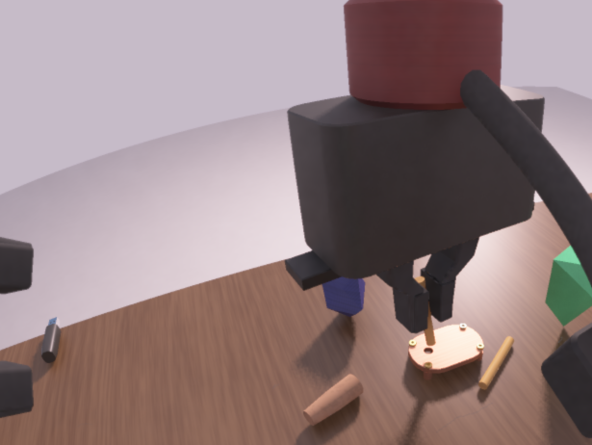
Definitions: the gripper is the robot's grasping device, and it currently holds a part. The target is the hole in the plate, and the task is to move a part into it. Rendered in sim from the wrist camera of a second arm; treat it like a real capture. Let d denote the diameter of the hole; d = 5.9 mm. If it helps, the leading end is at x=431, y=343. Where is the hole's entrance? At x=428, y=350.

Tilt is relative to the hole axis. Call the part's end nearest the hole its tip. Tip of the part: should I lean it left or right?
Left.

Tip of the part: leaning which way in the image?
Right

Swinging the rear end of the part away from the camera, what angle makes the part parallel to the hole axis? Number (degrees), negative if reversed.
-1

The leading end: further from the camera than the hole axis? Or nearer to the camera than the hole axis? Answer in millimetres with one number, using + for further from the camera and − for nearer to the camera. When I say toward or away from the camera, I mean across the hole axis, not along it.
-0.5

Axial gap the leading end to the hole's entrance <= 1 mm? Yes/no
No
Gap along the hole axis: 6.7 mm
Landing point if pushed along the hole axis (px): x=430, y=351
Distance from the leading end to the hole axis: 1.3 mm
